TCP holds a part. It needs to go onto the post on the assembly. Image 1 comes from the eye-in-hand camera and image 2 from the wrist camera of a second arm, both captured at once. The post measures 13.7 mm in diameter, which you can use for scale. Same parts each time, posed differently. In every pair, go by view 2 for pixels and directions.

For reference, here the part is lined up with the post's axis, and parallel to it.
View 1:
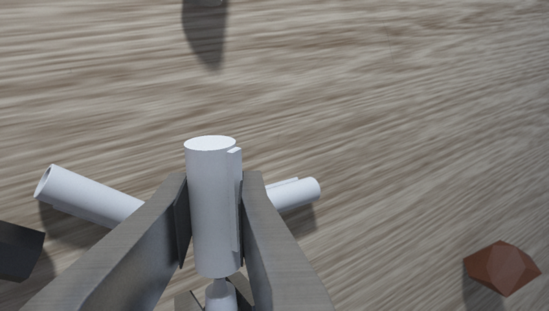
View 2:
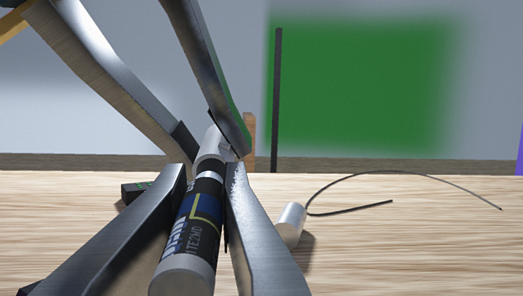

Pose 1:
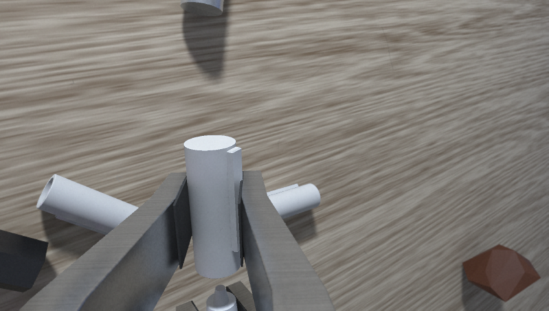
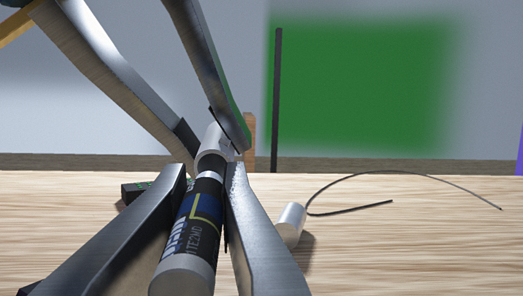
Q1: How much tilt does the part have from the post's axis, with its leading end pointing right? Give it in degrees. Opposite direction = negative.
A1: 0
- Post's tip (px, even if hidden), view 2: (210, 178)
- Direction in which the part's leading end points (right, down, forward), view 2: [0.02, 0.33, -0.94]

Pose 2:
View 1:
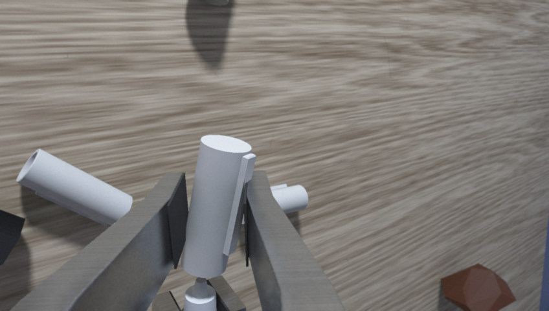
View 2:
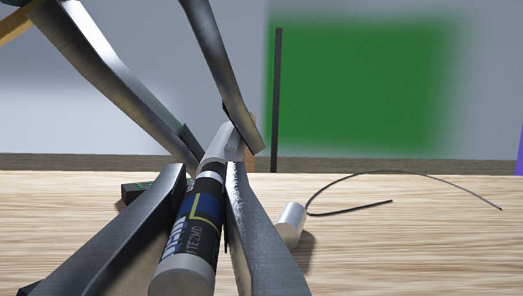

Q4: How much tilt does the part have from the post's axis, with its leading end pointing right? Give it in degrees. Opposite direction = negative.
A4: -5
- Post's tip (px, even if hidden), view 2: (210, 178)
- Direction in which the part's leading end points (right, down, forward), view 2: [-0.09, 0.39, -0.92]

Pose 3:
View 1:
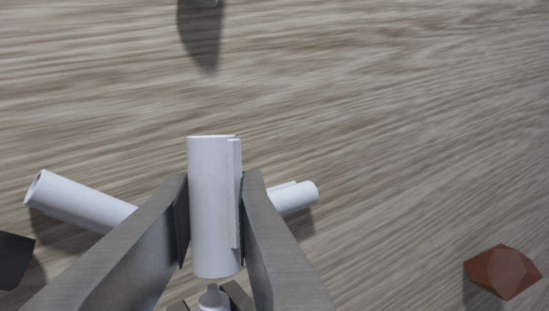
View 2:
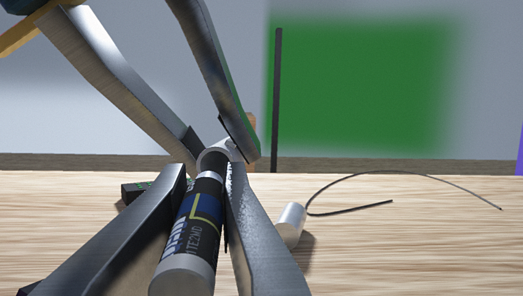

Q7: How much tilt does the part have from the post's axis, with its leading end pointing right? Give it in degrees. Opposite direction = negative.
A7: -10
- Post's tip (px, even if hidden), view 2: (210, 178)
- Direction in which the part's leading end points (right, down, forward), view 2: [-0.09, 0.13, -0.99]
